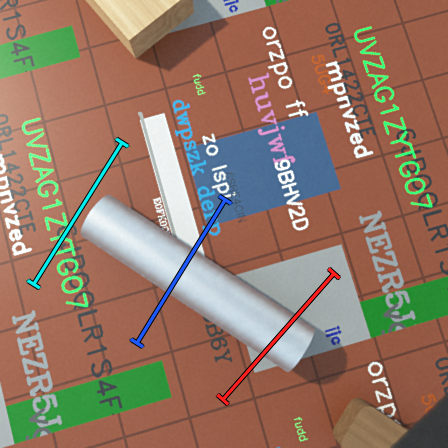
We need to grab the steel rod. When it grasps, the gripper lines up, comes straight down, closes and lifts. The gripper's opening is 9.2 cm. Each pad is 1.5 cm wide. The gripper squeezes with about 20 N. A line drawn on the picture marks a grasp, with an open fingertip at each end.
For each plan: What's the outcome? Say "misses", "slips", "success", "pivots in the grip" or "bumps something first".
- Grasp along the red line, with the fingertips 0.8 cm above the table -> pivots in the grip
